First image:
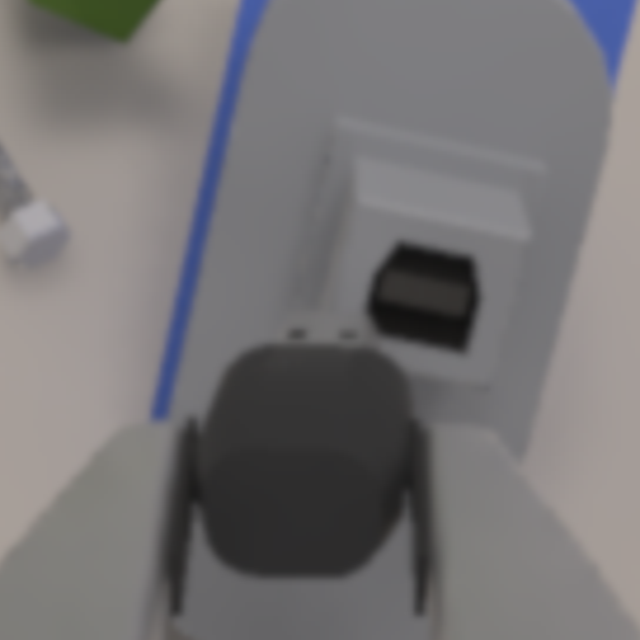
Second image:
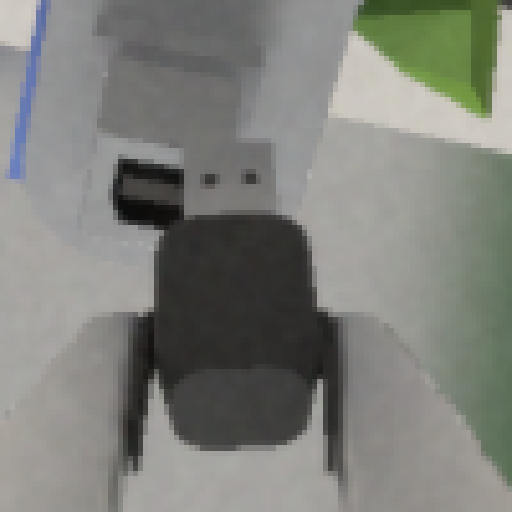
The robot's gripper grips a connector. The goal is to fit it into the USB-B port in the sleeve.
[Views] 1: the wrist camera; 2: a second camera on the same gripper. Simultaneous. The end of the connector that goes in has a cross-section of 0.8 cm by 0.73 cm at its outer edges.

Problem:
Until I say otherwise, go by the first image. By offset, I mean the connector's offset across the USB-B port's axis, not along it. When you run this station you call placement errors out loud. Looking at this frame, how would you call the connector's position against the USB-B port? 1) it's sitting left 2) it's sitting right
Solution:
1

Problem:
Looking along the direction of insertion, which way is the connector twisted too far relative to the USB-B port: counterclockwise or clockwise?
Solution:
counterclockwise

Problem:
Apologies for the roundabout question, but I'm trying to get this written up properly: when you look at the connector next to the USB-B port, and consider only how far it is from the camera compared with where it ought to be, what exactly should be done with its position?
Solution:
Move it closer to the camera

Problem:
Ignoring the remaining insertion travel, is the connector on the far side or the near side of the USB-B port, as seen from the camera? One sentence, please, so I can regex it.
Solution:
It is on the far side.

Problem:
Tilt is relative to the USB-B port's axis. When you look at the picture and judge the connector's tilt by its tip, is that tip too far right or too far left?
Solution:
The tip is too far right.

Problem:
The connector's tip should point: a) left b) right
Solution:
a
